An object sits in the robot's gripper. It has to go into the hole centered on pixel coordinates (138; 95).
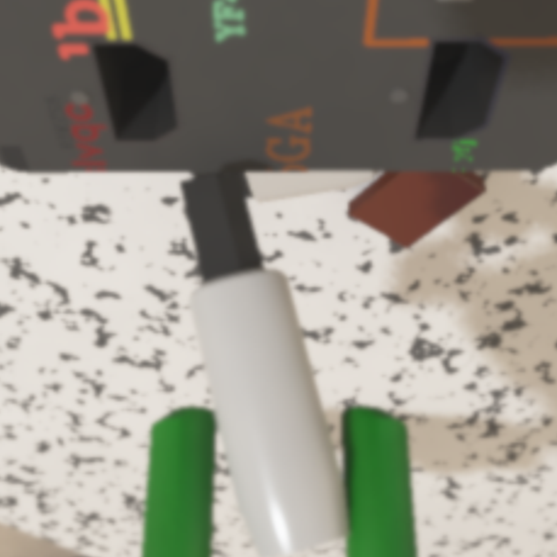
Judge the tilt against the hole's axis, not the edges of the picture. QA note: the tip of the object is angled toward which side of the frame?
Left
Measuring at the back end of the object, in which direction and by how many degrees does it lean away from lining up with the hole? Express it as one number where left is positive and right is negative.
-17°
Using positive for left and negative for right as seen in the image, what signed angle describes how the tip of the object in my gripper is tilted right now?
17°
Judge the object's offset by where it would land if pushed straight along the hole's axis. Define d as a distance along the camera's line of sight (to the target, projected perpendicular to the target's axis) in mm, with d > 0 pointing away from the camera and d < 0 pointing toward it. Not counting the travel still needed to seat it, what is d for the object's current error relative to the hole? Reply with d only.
11
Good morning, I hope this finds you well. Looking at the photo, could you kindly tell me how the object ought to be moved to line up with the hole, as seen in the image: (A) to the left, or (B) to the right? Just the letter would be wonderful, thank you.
A
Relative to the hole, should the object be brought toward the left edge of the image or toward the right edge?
It should be brought toward the left edge.
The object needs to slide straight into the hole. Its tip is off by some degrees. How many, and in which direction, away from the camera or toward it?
16 degrees, toward the camera.
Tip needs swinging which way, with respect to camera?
Away from the camera.
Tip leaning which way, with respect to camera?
Toward the camera.
